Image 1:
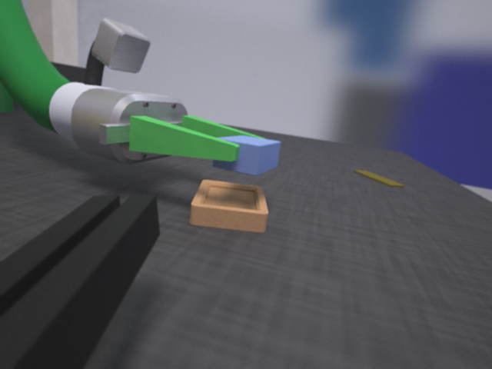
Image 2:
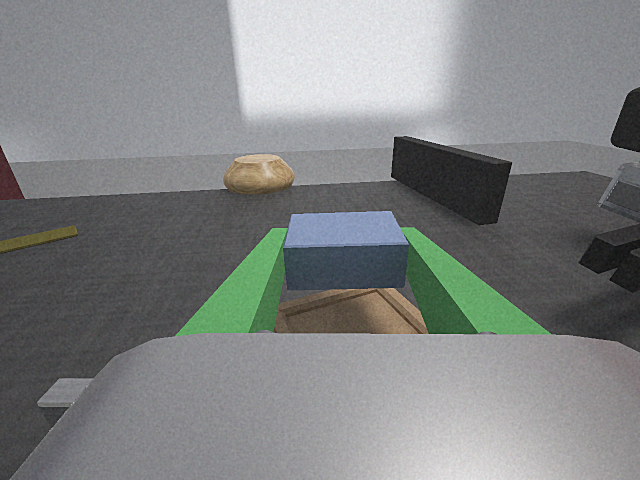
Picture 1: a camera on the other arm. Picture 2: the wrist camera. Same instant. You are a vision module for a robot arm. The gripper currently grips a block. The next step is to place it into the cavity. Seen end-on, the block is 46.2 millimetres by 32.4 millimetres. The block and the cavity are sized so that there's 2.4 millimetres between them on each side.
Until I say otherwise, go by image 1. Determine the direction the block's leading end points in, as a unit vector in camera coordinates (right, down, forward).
[-0.12, 0.96, 0.24]
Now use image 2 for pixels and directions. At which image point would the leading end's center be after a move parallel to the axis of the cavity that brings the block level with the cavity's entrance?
(342, 309)
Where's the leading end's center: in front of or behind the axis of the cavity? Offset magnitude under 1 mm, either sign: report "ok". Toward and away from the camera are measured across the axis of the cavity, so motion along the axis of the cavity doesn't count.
behind
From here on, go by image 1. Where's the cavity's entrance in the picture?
(231, 194)
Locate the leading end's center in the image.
(247, 167)
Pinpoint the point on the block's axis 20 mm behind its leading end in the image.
(250, 140)
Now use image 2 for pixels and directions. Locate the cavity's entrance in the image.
(350, 320)
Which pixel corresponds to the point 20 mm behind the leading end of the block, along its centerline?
(343, 227)
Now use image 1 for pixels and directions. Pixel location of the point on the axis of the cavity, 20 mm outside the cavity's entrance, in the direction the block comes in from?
(234, 169)
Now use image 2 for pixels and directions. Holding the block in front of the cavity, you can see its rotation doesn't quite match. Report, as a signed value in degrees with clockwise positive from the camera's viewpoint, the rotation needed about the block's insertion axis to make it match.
-23.8 degrees
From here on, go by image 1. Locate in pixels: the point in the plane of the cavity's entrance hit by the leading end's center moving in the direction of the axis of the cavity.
(243, 196)
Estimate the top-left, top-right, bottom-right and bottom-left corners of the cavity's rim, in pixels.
(210, 182), (254, 187), (257, 209), (202, 203)
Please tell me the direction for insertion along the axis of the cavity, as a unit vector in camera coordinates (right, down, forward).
[-0.13, 0.96, 0.26]
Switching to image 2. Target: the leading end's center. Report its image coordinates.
(343, 268)
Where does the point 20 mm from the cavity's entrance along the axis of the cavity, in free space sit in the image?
(352, 283)
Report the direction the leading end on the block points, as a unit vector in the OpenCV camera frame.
[0.04, 0.89, 0.45]
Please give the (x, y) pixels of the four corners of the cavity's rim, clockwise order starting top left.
(284, 311), (376, 285), (424, 330), (313, 370)
